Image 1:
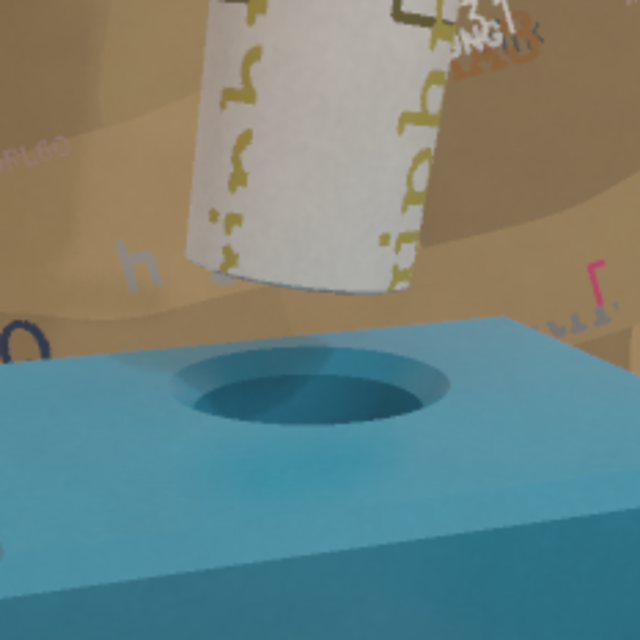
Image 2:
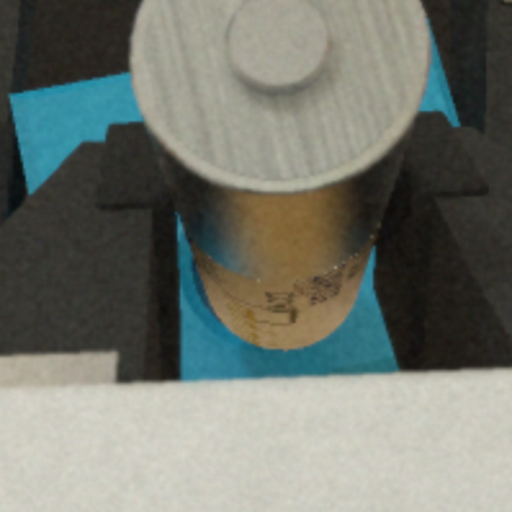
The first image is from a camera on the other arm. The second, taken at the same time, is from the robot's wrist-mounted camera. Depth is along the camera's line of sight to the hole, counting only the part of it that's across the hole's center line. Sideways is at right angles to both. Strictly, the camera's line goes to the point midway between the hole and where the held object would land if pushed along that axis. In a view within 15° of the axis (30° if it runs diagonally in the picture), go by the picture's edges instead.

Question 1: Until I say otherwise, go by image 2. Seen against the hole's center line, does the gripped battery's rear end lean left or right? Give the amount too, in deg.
6° left
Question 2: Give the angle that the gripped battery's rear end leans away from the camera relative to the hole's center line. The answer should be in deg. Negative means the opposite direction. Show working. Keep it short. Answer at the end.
Leading end at (281, 272)
50 mm back along its center line: (279, 130)
If it were straight, that would be at (374, 112)
The difference has a component of 57.7 px toward the camera
At about 12.64 px/mm, that's 57.7 / 12.64 = 4.6 mm
Its rear end leans asin(4.6 / 50) = 5° that way, so its leading end points away from the camera
So: -5
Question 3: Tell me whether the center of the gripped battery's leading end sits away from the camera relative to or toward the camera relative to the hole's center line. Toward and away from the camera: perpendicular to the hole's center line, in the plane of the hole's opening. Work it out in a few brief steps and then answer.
Image 2: leading end at (281, 272), hole at (268, 261)
Image 1: leading end at (297, 272), hole at (307, 381)
Let g be the gap along the axis, d the offset away from image 2's camera, and s the offset to the right in image 2
s ≈ 2.1 mm
In image 2 it looks -0.5 mm out along the axis: 0.27 g + 0.96 d - 0.03 s = -0.5
In image 1 it looks 8.6 mm out along the axis: 0.96 g - 0.25 d + 0.1 s = 8.6
Solving: g = 8.0 mm, d = -2.7 mm
So: Toward
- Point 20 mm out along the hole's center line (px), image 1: (310, 114)
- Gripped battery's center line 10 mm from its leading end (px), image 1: (315, 139)
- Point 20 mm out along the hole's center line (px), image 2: (291, 215)
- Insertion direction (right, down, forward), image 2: [-0.07, 0.25, 0.97]
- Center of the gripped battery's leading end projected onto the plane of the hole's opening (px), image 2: (273, 287)
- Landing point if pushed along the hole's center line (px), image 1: (296, 370)
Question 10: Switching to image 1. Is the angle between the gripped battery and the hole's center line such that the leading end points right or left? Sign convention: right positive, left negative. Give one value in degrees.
-8
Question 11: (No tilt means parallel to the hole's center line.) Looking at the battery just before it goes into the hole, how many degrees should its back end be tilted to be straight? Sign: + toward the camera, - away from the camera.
+3°
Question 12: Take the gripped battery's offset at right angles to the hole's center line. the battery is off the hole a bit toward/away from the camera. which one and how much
away, 3.3 mm
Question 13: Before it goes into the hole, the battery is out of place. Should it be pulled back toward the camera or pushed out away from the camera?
Pulled back
